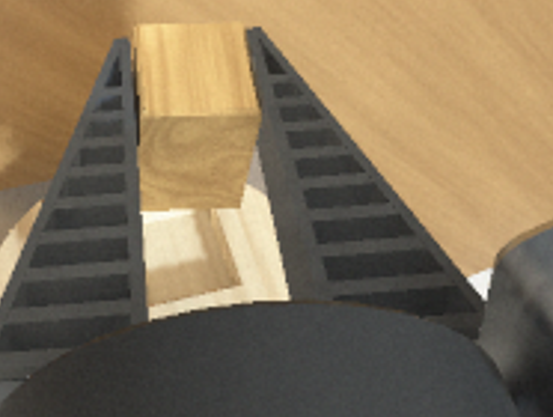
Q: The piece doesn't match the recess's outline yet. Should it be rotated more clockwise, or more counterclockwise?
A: It should be rotated more counterclockwise.

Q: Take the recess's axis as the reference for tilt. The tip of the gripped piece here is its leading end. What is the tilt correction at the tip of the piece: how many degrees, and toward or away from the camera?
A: 4° toward the camera

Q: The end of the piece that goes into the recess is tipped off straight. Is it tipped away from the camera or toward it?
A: away

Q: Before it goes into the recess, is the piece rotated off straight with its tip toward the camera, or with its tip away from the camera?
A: It's rotated with its tip away from the camera.
